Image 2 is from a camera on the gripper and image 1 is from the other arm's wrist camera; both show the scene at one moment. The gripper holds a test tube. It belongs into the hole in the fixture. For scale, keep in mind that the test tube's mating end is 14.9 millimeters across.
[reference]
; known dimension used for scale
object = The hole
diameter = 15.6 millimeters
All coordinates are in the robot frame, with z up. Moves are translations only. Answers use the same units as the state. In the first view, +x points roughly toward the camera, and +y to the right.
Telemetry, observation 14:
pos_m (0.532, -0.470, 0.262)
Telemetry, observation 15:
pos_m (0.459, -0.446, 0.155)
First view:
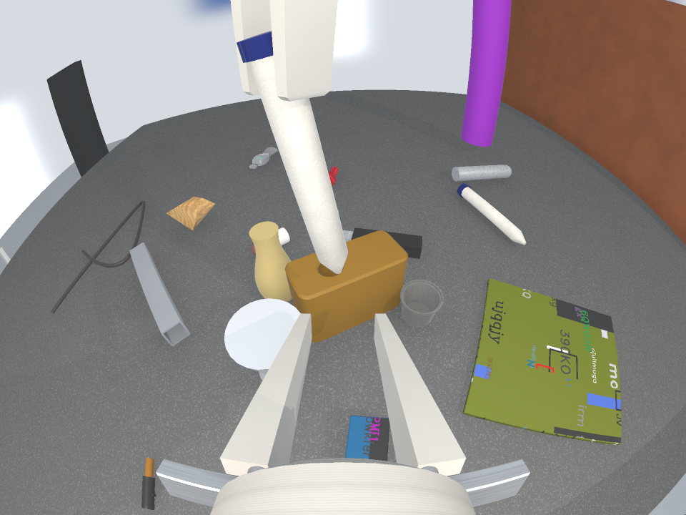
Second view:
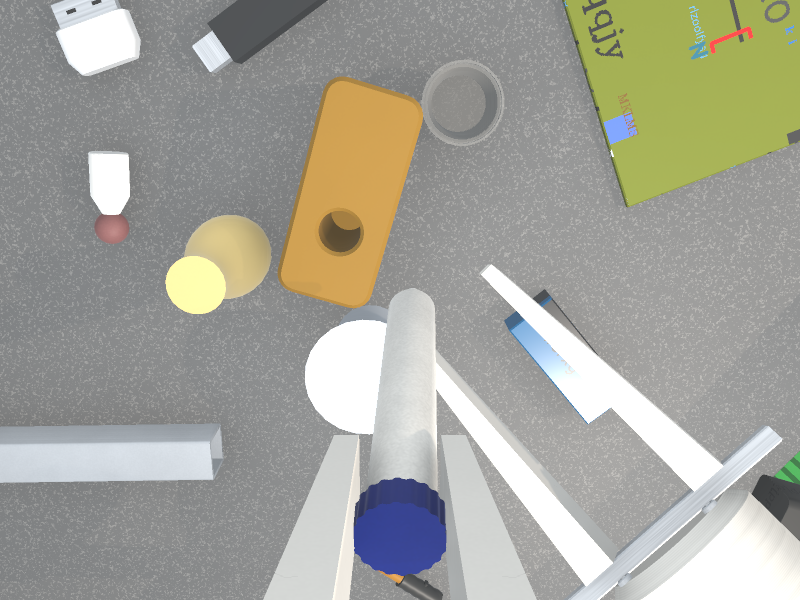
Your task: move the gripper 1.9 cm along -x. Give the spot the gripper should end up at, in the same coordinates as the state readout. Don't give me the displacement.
(0.440, -0.446, 0.155)

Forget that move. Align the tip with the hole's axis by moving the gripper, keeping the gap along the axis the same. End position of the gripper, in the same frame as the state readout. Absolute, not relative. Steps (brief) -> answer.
Now at (0.459, -0.446, 0.155)
Move by (-0.031, -0.004, 0.000)
x: 0.459 - 0.031 = 0.428
y: -0.446 - 0.004 = -0.450
z: 0.155 + 0.000 = 0.155
Answer: (0.428, -0.450, 0.155)
